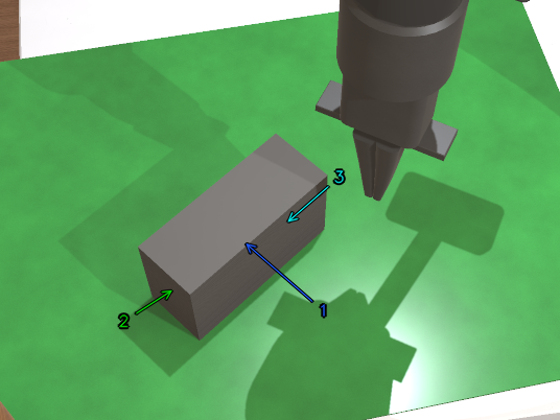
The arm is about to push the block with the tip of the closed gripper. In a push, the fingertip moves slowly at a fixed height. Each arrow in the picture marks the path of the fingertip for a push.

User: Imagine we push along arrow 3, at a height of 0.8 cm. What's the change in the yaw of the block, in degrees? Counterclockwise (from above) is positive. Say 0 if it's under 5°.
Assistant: 0
